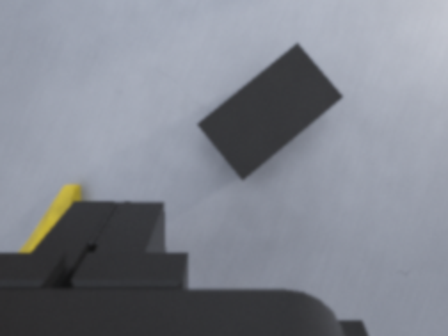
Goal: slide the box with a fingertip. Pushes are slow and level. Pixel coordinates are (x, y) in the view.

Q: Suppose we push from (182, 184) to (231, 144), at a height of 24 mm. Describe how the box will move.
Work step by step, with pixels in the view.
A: In the view, it goes mostly right.
The center of mass is at (267, 114).
The push's line passes through the center of mass.
Pushing right, through the center of mass, slides it with almost no turn.
Answer: It slides along with almost no turn.
